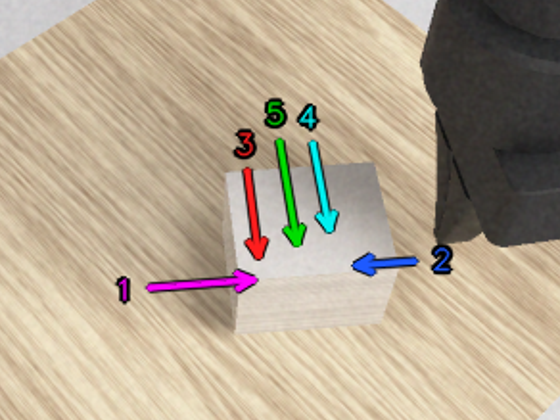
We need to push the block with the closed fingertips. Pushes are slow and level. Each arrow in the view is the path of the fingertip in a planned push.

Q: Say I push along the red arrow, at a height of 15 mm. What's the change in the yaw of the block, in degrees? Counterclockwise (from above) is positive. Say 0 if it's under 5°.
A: 30
